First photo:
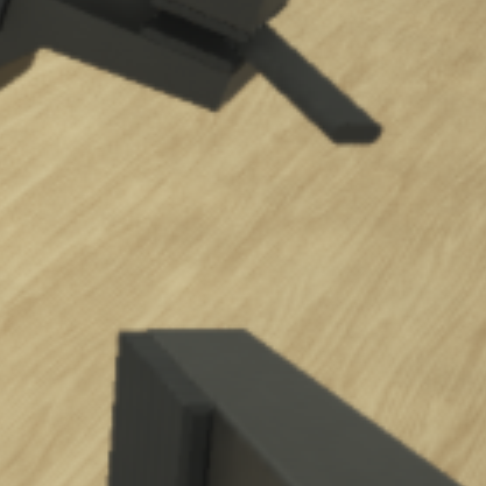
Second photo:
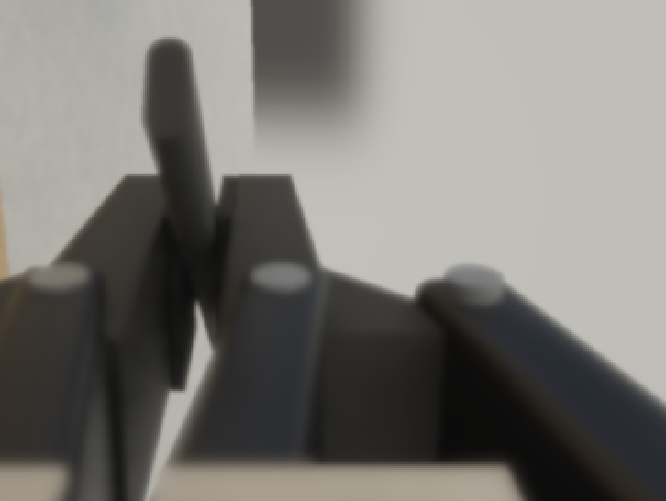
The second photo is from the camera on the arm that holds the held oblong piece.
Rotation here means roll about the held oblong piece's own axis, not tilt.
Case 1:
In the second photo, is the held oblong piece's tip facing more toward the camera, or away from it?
Away
